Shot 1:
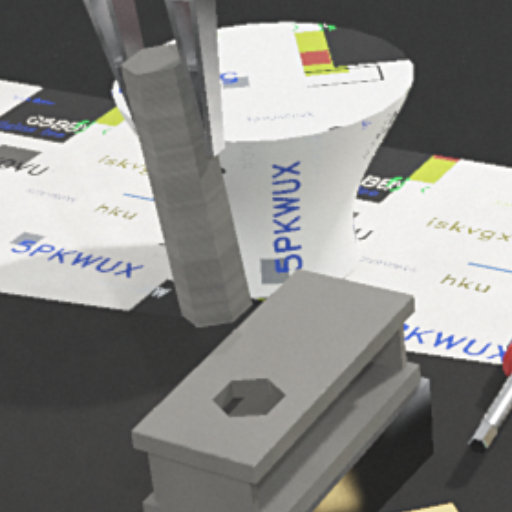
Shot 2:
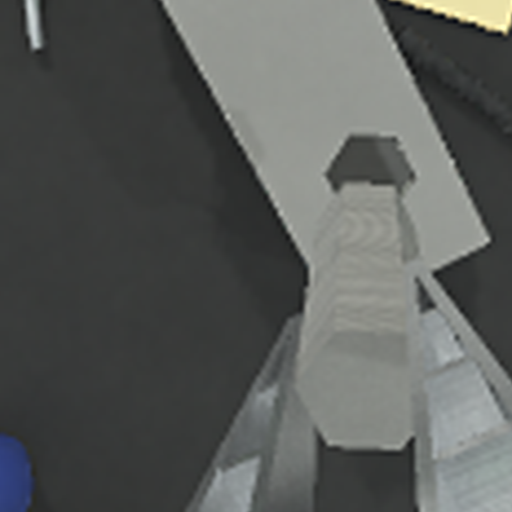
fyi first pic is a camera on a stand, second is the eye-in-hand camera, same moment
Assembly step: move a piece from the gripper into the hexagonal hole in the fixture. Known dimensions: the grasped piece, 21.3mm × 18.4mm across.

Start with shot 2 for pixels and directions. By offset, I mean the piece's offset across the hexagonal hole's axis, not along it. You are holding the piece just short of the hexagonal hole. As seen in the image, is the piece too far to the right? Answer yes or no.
No
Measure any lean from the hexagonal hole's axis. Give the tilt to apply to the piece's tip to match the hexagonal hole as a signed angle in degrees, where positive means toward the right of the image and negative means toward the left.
-6°
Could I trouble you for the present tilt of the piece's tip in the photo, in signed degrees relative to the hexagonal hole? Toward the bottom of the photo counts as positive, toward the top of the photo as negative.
-3°
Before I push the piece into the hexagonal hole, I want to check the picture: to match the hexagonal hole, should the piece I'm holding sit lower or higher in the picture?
higher
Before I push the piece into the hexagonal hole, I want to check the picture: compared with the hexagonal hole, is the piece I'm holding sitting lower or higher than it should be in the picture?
lower
